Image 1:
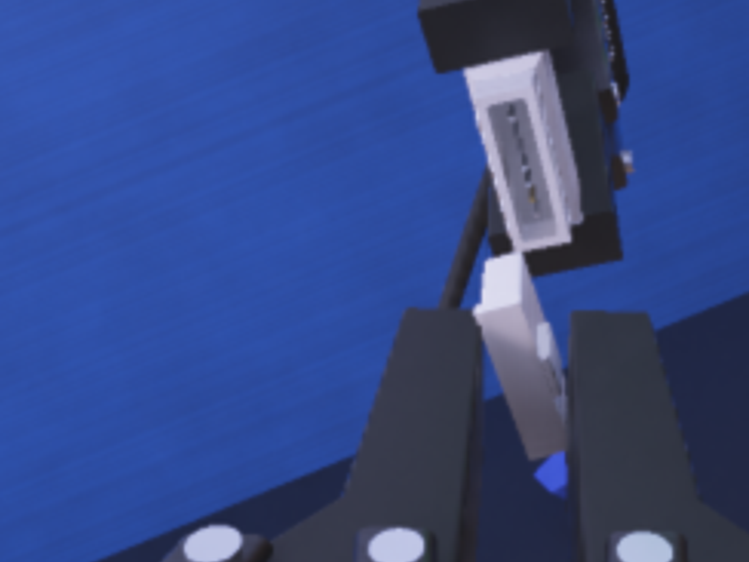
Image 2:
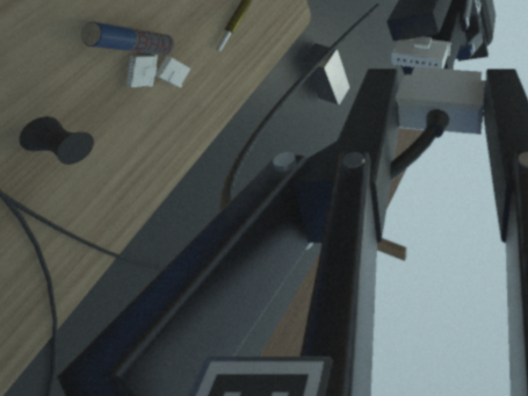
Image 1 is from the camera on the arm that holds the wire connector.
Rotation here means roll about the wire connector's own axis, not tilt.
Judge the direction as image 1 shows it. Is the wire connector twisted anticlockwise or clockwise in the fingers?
anticlockwise
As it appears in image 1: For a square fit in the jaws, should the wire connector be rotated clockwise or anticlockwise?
clockwise
